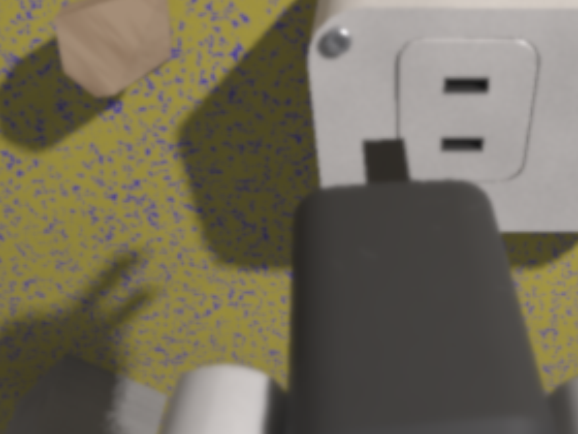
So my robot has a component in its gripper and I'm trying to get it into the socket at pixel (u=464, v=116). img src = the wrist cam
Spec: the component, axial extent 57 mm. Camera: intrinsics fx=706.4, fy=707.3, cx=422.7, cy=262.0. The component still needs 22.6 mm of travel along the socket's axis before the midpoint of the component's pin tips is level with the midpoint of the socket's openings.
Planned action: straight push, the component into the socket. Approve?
Not yet. Swing the component's back end 5.1 degrees left, pivoting on its tip. Move the component 14 mm right and 5 mm away from the camera. Then guide it straight in.
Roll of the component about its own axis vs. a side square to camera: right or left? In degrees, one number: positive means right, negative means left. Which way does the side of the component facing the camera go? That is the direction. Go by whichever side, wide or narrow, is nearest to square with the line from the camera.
+4.0
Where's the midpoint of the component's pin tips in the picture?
(384, 175)
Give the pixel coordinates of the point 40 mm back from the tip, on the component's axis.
(408, 385)
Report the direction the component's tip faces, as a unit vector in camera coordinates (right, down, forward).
[-0.11, -0.69, 0.71]
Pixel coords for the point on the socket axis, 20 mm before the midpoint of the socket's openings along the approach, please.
(471, 185)
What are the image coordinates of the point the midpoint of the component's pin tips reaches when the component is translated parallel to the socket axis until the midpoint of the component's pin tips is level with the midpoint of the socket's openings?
(386, 97)
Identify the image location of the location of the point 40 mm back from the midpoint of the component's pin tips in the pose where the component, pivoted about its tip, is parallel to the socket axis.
(378, 389)
